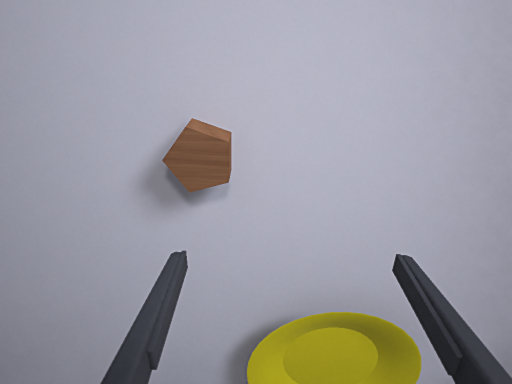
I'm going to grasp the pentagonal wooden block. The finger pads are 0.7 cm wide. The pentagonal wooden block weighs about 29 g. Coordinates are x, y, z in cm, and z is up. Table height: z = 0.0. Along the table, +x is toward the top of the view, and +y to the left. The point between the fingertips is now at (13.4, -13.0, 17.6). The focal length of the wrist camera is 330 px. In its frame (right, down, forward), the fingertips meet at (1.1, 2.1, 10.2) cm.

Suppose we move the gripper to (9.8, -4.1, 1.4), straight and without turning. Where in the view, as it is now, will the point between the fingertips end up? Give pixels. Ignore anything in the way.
(159, 167)

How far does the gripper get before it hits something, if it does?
About 17.5 cm
